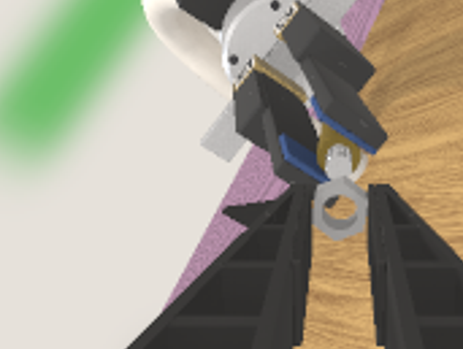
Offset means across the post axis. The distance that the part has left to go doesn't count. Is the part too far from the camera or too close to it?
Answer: Too far from the camera, by 1.8 mm.

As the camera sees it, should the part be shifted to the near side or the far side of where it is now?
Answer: the near side

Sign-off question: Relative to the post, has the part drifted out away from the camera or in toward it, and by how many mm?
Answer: Out away from the camera, 1.8 mm
